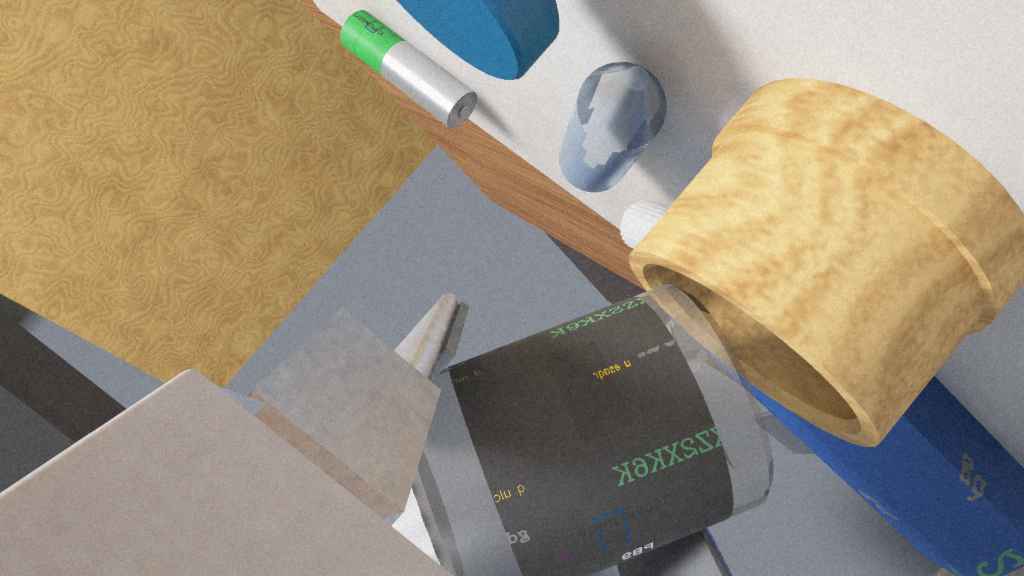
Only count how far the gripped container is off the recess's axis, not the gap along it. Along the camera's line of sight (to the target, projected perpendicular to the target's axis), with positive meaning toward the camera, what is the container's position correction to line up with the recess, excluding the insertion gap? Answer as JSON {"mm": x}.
{"mm": -2}
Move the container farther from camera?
Yes
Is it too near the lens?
Yes
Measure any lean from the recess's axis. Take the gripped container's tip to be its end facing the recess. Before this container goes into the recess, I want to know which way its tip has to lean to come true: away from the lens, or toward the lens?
Toward the lens
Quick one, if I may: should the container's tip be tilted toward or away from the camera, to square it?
Toward
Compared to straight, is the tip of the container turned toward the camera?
No
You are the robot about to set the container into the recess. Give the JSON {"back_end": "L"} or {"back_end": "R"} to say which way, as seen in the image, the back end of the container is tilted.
{"back_end": "L"}
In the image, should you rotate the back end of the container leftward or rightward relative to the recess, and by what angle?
Rightward, 27°
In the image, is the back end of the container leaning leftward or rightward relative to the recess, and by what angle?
Leftward, 27°
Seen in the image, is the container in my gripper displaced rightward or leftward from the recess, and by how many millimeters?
Rightward, 1 mm
